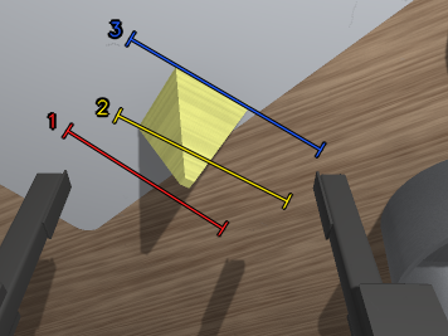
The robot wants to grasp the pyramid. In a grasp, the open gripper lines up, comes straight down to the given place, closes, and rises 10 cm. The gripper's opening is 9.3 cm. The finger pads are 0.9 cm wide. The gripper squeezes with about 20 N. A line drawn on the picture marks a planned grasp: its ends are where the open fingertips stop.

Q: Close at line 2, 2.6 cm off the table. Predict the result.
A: It's held firmly, and lifts cleanly.
